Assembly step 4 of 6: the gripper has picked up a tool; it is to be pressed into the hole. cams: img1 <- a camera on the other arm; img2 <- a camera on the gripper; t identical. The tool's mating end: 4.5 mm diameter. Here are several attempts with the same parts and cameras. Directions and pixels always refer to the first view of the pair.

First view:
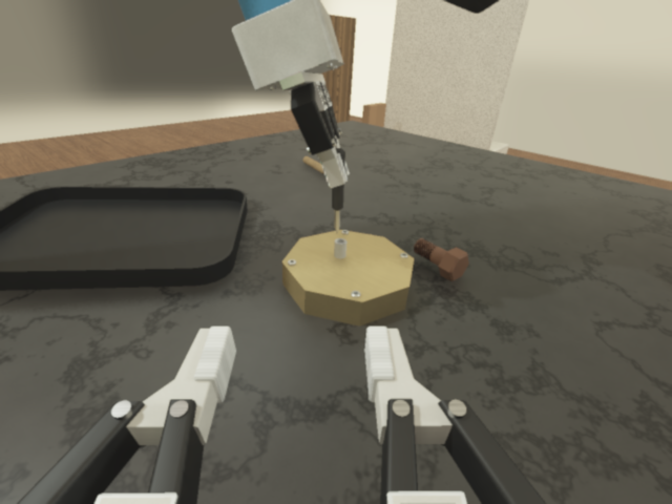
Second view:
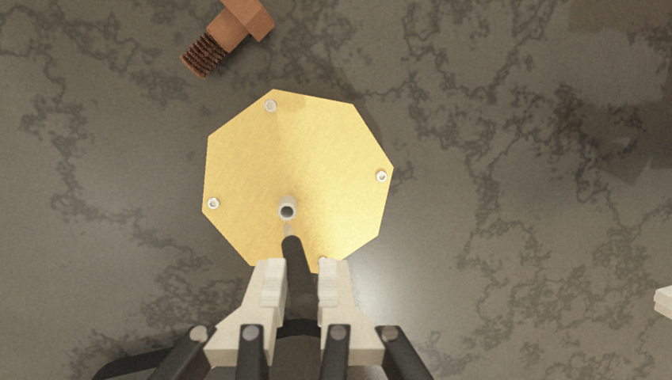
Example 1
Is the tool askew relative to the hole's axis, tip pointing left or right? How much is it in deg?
Right, 2°
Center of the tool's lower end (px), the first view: (336, 233)
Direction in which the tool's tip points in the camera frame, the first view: [-0.02, 0.79, 0.62]
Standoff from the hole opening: 6.4 mm

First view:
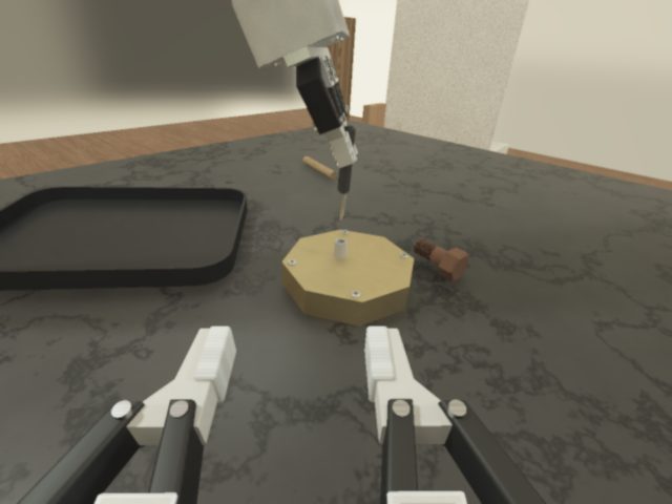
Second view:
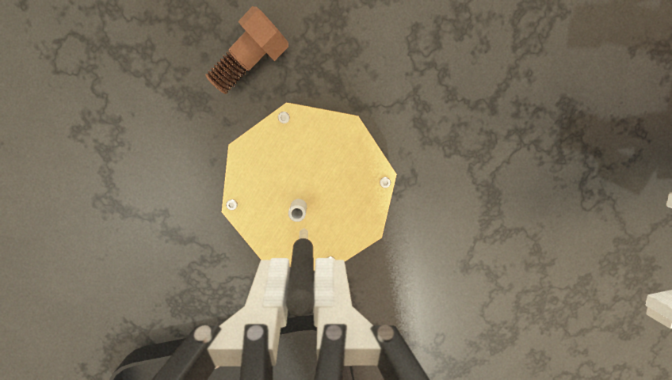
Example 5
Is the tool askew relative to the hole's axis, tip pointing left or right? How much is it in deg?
Left, 1°
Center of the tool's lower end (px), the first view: (340, 220)
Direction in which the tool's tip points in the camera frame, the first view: [-0.07, 0.83, 0.55]
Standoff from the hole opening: 21.6 mm

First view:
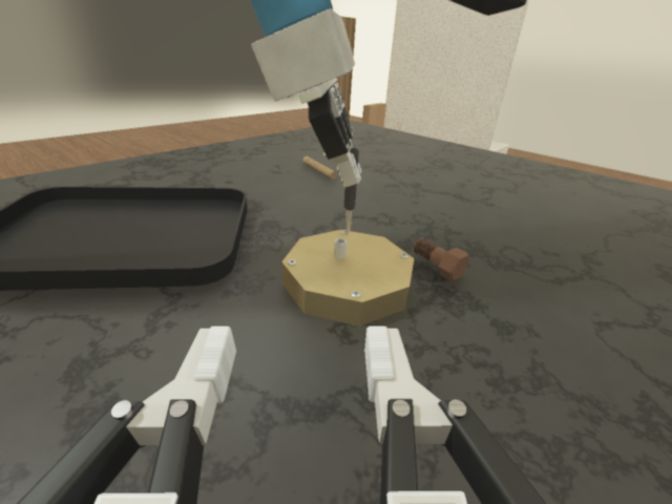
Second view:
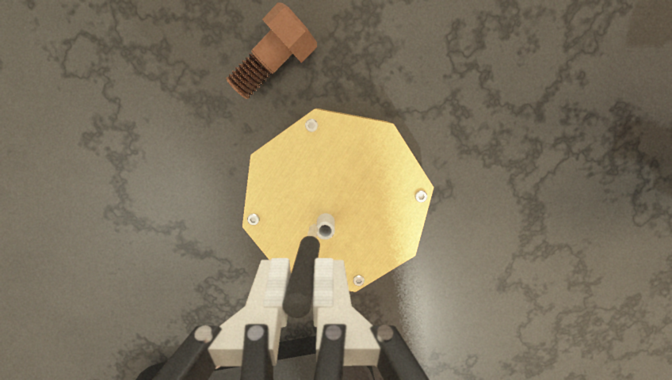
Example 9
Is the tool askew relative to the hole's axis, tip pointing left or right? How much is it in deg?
Right, 1°
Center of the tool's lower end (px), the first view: (347, 235)
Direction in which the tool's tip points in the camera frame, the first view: [-0.04, 0.88, 0.48]
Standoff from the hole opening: 2.9 mm

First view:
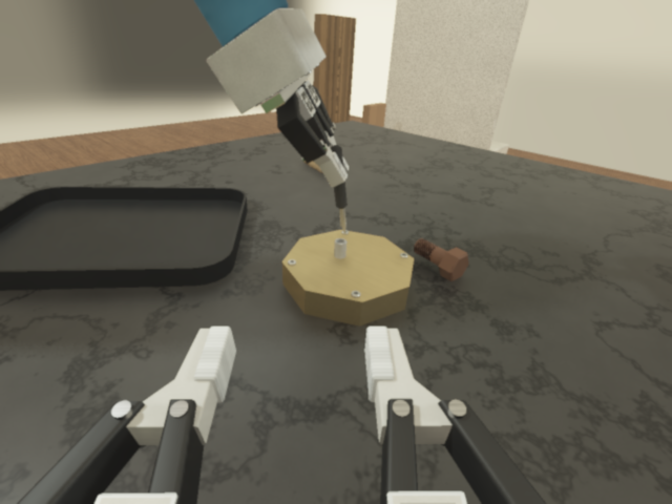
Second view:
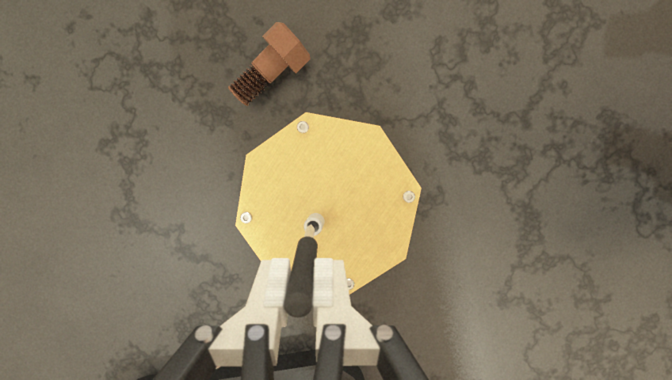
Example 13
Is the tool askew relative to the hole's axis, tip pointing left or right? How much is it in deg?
Right, 9°
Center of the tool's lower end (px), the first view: (344, 233)
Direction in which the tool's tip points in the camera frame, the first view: [0.10, 0.83, 0.55]
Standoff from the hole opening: 7.5 mm

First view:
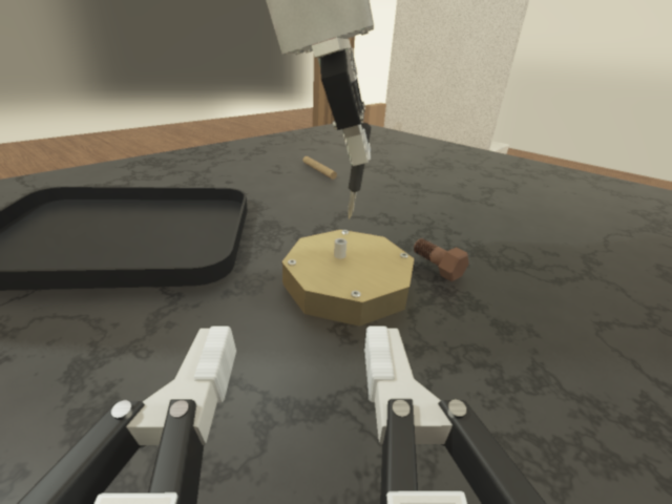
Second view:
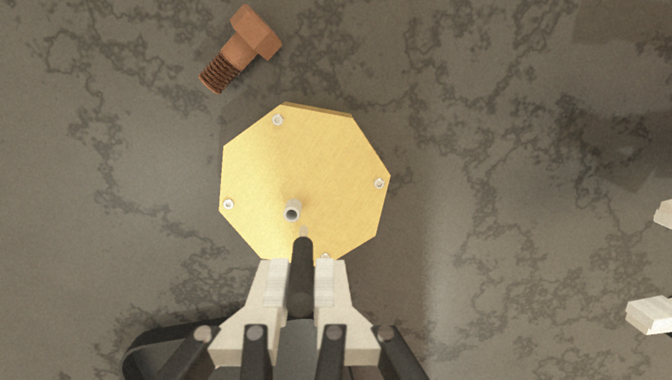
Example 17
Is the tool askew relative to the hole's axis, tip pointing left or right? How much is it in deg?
Left, 4°
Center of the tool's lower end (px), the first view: (349, 218)
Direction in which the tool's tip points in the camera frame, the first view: [-0.13, 0.82, 0.56]
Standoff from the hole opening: 25.3 mm
